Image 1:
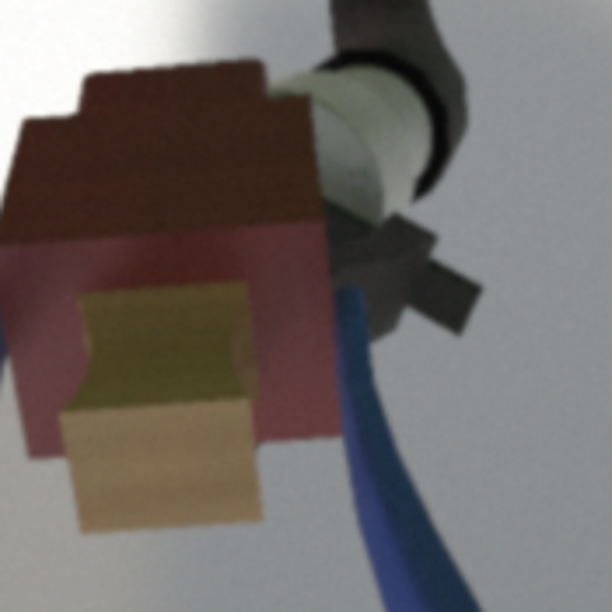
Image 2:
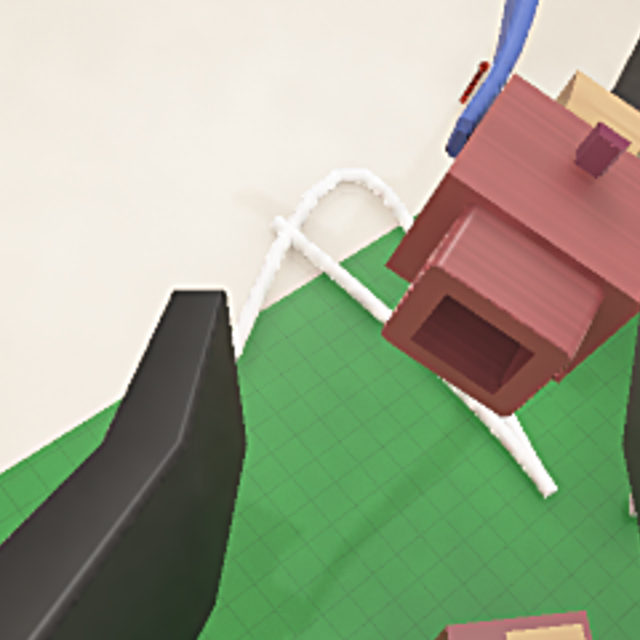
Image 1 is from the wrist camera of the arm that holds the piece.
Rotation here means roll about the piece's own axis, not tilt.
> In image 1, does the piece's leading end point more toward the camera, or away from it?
away

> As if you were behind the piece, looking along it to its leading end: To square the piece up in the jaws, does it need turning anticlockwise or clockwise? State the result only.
clockwise

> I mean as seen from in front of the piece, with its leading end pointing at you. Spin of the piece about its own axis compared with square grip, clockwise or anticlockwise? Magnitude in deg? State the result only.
clockwise, 5 deg

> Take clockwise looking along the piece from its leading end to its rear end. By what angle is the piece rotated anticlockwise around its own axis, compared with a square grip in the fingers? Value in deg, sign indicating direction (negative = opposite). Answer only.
-5

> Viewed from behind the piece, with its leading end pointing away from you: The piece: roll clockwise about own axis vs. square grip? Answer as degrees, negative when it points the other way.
-5
